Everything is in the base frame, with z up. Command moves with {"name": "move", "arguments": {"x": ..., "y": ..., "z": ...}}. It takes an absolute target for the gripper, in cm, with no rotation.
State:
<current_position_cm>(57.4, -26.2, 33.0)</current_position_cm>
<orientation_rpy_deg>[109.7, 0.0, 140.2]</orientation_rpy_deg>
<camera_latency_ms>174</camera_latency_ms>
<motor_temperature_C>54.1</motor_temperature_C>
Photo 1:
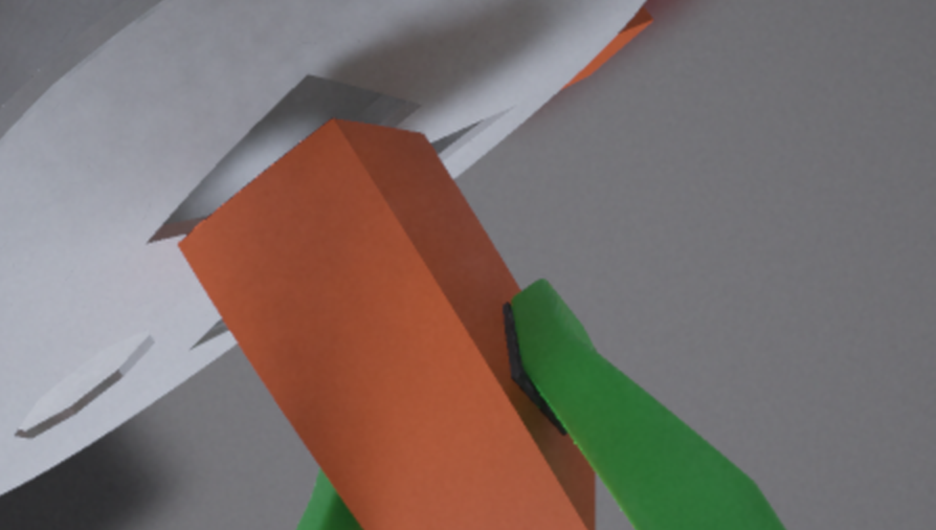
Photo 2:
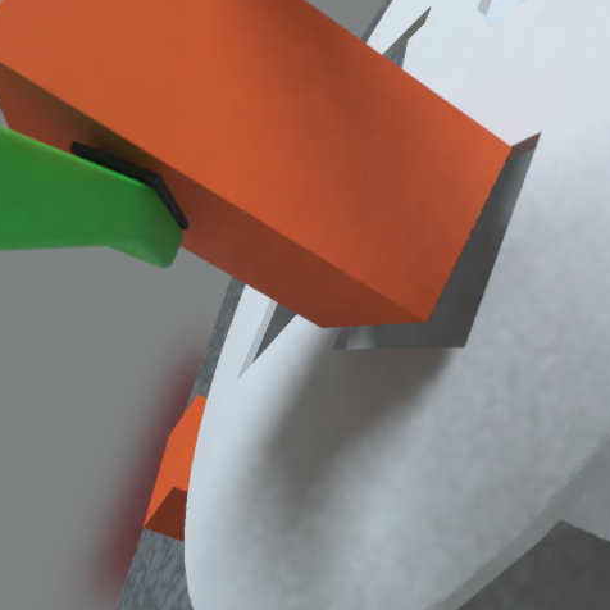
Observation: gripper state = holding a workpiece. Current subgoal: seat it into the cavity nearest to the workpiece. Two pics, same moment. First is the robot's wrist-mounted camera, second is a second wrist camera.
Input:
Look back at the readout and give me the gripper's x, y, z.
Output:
(57.4, -26.2, 33.0)
